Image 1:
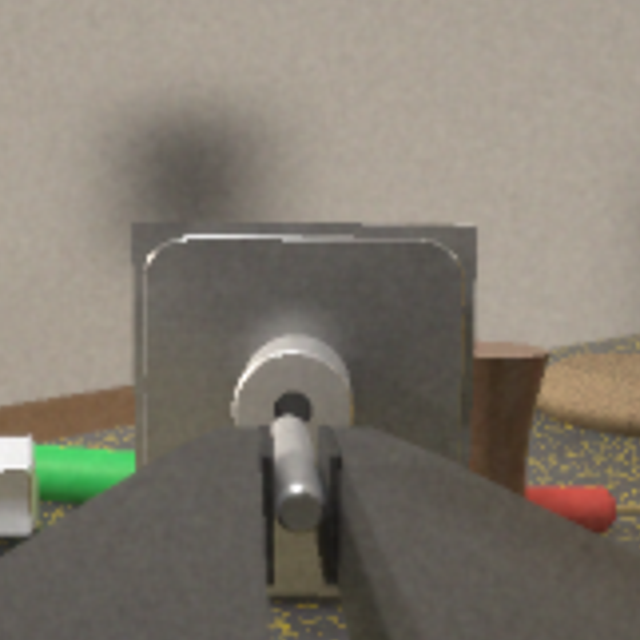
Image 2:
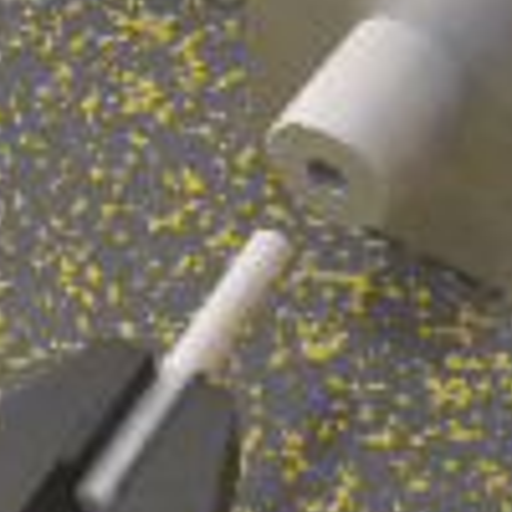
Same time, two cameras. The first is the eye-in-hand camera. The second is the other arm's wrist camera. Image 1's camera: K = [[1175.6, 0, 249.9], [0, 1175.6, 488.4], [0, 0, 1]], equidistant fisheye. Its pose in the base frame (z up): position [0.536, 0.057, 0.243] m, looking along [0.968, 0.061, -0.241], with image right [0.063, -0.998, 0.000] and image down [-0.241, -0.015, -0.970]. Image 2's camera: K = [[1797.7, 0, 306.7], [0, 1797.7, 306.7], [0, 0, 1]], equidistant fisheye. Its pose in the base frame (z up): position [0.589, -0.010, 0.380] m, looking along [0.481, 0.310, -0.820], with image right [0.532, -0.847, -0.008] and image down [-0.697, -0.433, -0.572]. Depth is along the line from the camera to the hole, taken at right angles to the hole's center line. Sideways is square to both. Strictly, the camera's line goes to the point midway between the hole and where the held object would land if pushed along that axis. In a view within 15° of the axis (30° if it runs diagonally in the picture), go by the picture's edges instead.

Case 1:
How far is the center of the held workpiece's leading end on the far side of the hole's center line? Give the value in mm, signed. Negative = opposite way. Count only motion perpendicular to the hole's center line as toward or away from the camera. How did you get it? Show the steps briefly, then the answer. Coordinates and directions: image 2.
Tip at (276,242), hole at (325,176)
Gap along the axis ≈ 10.4 mm
Pushed straight in, it lands at (323,183)
Its miss has a component of 6.5 px to the far side
Scale that way ≈ 4.47 px/mm
Offset = 6.5 / 4.47 = 1.5 mm
So: 1.5
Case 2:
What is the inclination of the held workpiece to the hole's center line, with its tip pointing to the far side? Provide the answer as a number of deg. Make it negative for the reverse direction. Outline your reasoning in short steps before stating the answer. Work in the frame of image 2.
If it were straight, the held workpiece would be seen about 60° from end-on
It's seen about 59° from end-on
Its tail end leans 60 - 59 = 1° to the near side, so its tip points to the far side
So: 1
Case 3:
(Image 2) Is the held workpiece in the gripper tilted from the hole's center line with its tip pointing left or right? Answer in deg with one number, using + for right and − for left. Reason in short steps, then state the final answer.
Tip at (276,242)
30 mm back along its center line: (143,436)
If it were straight, that would be at (128,429)
The difference has a component of 15.9 px right
At about 9.16 px/mm, that's 15.9 / 9.16 = 1.7 mm
Its tail end leans asin(1.7 / 30) = 3° that way, so its tip points left
So: -3
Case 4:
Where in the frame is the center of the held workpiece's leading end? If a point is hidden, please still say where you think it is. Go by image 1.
(288,434)
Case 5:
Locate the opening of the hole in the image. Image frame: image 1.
(292,410)
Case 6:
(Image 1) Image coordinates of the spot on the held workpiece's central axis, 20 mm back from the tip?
(293,467)
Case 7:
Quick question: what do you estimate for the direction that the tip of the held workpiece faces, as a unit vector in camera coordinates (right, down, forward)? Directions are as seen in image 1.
[0.00, -0.24, 0.97]
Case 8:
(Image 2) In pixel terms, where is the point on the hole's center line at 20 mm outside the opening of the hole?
(233,293)
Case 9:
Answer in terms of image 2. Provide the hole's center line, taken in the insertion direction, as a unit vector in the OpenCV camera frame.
[0.53, -0.70, 0.48]
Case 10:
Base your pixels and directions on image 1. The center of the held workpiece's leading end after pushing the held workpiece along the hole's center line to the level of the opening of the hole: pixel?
(290,420)
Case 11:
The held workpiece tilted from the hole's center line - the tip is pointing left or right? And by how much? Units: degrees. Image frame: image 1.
left, 4°
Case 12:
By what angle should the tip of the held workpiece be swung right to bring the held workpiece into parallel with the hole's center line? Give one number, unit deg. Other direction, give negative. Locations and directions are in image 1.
4
